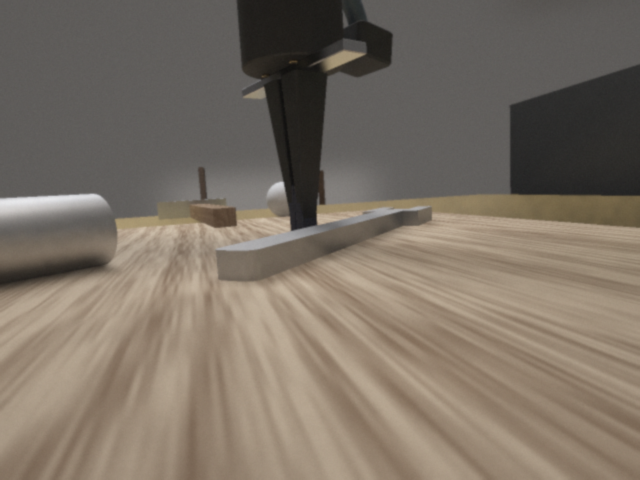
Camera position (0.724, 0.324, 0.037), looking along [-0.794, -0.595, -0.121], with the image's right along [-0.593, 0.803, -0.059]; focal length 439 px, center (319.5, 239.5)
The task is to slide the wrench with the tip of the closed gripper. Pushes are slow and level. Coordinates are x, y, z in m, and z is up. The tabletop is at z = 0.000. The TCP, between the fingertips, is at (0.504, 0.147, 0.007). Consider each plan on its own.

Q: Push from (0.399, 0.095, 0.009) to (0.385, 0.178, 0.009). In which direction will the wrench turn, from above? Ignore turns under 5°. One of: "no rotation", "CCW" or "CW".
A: CW

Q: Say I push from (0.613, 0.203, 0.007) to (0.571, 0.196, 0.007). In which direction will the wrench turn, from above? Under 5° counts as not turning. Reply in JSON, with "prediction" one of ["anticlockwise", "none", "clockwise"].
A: {"prediction": "none"}
